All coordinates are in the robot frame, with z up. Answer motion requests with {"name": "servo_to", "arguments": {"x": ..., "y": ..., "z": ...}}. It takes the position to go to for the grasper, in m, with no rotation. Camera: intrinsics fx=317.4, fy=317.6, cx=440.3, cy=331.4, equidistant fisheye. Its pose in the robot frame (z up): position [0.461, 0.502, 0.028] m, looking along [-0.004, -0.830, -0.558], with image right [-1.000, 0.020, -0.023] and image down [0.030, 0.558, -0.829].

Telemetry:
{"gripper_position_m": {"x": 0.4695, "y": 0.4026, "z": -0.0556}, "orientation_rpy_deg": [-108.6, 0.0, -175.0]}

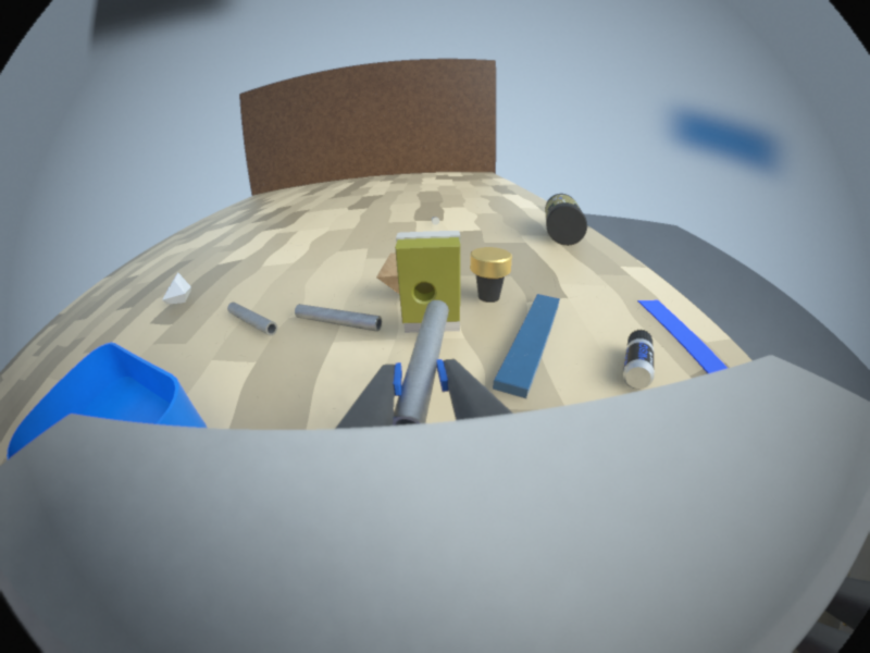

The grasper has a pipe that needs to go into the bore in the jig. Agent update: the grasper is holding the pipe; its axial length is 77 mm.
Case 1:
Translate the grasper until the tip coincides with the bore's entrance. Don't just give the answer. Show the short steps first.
Now at {"x": 0.4695, "y": 0.4026, "z": -0.0556}
Move by {"x": 0.0078, "y": -0.0277, "z": -0.0038}
x: 0.4695 + 0.0078 = 0.4773
y: 0.4026 - 0.0277 = 0.3749
z: -0.0556 - 0.0038 = -0.0594
Answer: {"name": "servo_to", "arguments": {"x": 0.4773, "y": 0.3749, "z": -0.0594}}
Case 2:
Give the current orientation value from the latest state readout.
[-108.6, 0.0, -175.0]
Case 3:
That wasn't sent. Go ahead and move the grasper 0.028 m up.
{"name": "servo_to", "arguments": {"x": 0.4695, "y": 0.4026, "z": -0.0276}}
